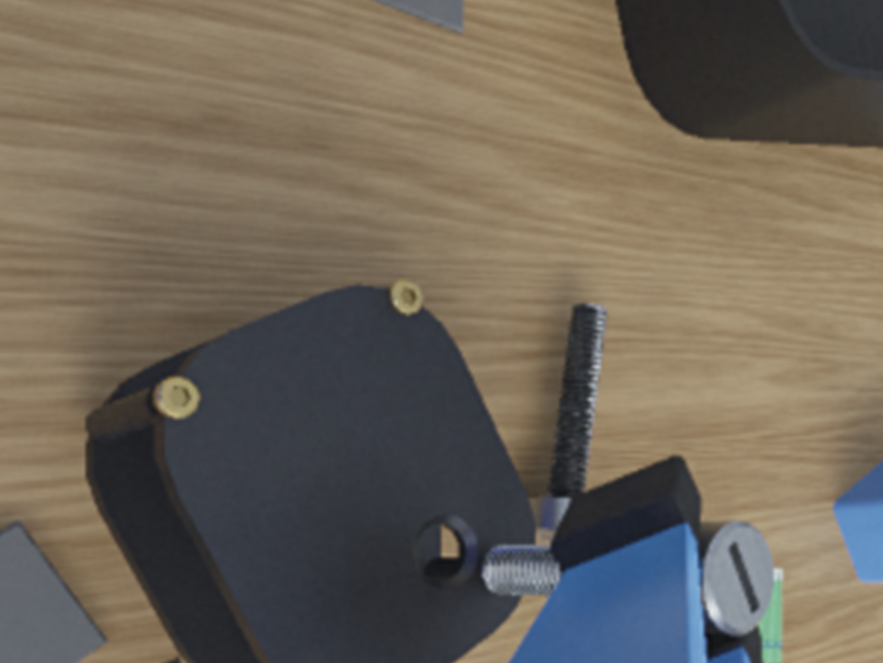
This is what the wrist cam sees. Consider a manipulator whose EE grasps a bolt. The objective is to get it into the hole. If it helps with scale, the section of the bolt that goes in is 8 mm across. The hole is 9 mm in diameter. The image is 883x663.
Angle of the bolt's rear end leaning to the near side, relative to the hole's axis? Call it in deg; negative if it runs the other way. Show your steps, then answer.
Tip at [501, 569]
30 mm back along its center line: [636, 573]
If it were straight, that would be at [621, 563]
The difference has a component of 15.9 px to the far side
At about 5.31 px/mm, that's 15.9 / 5.31 = 3.0 mm
Its rear end leans asin(3.0 / 30) = 6° that way, so its tip points to the near side
So: -6
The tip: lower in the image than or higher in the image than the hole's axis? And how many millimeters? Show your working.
Tip at [501, 569], hole at [446, 551]
Gap along the axis ≈ 2.4 mm
Pushed straight in, it lands at [492, 569]
Its miss has a component of 20.4 px toward the bottom of the picture
Scale that way ≈ 6.3 px/mm
Offset = 20.4 / 6.3 = 3.2 mm
So: 3.2 mm lower
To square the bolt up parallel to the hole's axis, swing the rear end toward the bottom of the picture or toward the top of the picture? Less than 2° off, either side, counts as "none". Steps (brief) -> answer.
Tip at [501, 569]
30 mm back along its center line: [636, 573]
If it were straight, that would be at [621, 563]
The difference has a component of 11.7 px toward the bottom of the picture
At about 7.04 px/mm, that's 11.7 / 7.04 = 1.7 mm
Its rear end leans asin(1.7 / 30) = 3° that way, so its tip points toward the top of the picture
So: up
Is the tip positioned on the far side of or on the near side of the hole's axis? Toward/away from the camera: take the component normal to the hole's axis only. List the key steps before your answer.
Tip at [501, 569], hole at [446, 551]
Gap along the axis ≈ 2.4 mm
Pushed straight in, it lands at [492, 569]
Its miss has a component of 46.1 px to the far side
Scale that way ≈ 5.4 px/mm
Offset = 46.1 / 5.4 = 8.5 mm
So: far side
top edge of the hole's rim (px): [445, 523]
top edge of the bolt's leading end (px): [501, 545]
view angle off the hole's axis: 31°
